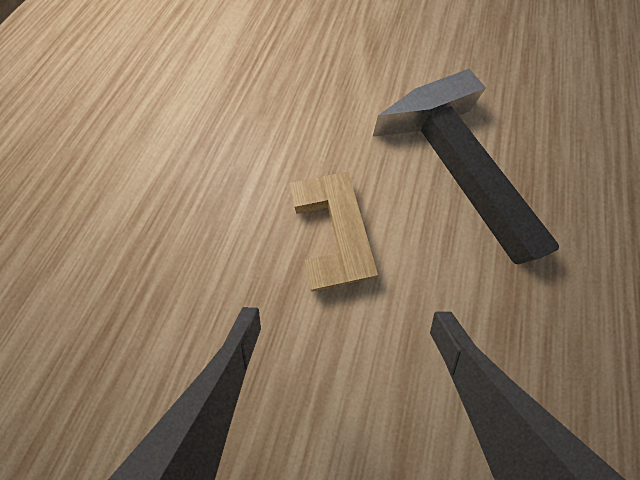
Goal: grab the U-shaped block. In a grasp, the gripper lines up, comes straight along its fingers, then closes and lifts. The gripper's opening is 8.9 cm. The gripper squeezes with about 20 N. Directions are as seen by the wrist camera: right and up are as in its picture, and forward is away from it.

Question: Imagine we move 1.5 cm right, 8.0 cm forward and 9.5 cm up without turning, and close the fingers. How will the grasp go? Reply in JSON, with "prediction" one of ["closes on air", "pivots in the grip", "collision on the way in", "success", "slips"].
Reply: {"prediction": "closes on air"}
